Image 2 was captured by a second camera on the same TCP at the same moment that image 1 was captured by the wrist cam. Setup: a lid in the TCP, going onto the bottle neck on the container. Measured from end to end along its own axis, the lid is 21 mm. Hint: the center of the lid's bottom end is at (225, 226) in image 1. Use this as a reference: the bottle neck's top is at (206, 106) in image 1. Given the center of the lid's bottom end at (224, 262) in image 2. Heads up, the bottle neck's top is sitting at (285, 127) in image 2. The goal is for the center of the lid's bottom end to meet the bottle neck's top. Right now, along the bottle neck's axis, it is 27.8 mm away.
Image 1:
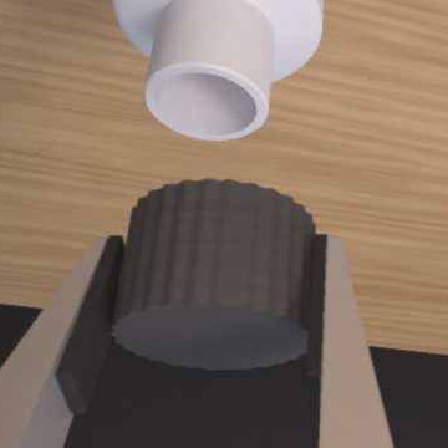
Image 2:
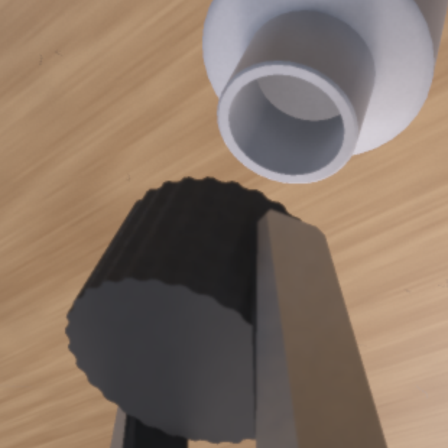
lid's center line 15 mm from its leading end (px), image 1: (217, 306)
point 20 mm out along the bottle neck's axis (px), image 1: (192, 192)
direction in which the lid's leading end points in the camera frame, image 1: [-0.01, -0.86, 0.50]
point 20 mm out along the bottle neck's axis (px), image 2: (254, 198)
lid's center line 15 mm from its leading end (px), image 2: (190, 335)
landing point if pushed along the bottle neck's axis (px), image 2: (269, 157)
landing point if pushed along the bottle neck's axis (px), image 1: (240, 101)
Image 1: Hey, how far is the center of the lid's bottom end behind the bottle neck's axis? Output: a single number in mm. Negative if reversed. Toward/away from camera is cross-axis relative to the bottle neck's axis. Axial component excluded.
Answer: -3.2
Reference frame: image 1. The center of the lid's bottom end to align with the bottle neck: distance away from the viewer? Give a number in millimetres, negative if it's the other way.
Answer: +3.2
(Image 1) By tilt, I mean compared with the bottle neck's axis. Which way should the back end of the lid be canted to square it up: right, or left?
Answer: It should be canted left.
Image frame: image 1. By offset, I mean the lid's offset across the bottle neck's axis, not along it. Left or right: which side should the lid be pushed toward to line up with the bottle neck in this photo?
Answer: left
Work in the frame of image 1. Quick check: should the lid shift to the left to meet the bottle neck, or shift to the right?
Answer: It should shift to the left.
